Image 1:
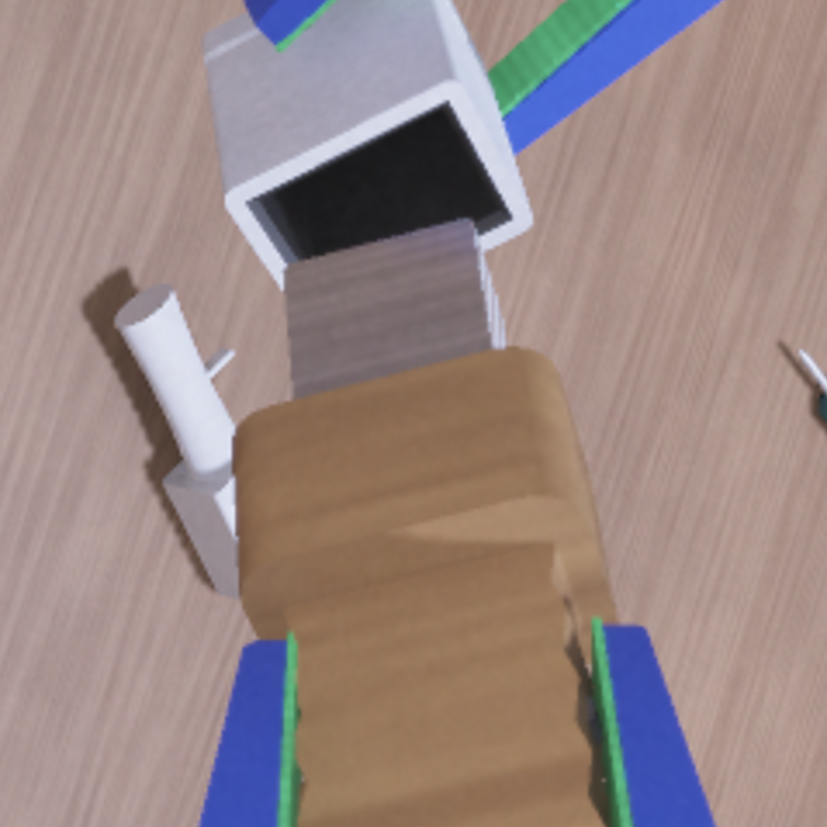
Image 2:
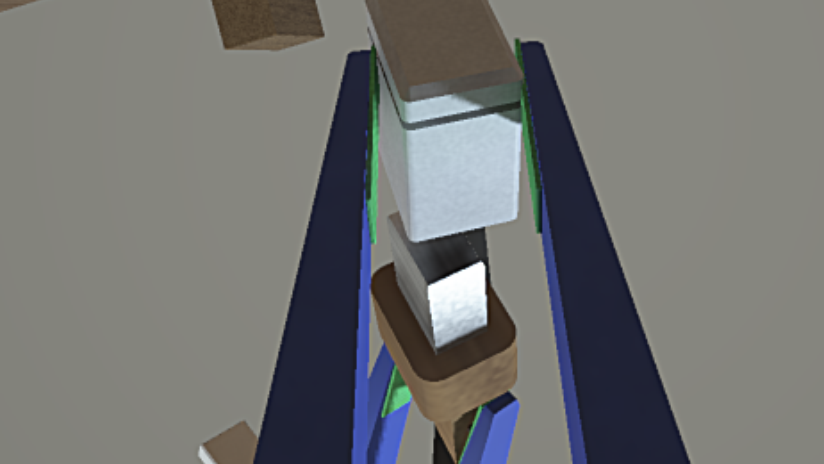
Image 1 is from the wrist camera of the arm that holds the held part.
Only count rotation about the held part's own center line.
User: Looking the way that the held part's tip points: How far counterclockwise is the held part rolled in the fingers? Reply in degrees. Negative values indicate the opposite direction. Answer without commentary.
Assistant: +13
